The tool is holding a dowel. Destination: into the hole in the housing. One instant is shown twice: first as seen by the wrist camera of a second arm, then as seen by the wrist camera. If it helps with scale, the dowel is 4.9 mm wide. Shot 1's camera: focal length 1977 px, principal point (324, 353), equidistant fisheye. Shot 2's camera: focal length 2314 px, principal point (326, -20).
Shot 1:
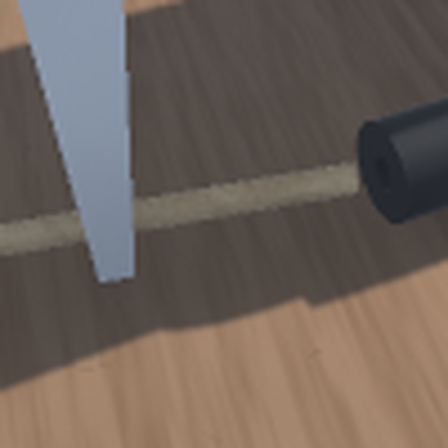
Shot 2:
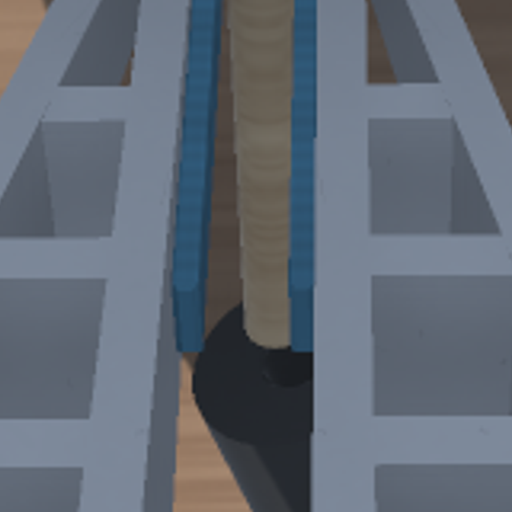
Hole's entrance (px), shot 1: (382, 173)
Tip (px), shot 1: (357, 177)
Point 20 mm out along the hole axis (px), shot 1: (270, 209)
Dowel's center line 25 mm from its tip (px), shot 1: (202, 204)
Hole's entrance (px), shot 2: (294, 357)
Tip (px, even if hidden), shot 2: (276, 327)
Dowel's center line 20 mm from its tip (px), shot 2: (269, 140)
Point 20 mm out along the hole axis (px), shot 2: (212, 186)
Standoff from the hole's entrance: 4 mm
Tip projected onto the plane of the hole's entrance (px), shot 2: (293, 364)
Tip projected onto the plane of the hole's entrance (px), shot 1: (382, 169)
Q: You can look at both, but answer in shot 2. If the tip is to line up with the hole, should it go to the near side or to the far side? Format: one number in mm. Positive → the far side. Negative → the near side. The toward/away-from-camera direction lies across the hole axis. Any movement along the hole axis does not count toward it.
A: 1
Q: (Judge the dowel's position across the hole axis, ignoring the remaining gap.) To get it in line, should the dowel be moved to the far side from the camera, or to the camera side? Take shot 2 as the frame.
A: To the far side from the camera, 1 mm.
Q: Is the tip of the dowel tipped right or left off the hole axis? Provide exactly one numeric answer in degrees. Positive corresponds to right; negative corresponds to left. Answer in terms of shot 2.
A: -16
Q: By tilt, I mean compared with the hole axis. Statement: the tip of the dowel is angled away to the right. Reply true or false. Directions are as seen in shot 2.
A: false
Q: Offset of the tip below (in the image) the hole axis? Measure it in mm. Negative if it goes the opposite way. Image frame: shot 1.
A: -1
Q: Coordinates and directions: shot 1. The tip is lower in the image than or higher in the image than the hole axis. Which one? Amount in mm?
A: 1 mm higher
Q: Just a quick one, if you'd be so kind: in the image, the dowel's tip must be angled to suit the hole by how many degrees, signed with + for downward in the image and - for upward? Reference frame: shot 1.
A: -8°
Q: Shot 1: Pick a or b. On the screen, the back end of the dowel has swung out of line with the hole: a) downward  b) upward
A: b
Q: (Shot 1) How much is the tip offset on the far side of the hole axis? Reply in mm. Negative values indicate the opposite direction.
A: 0
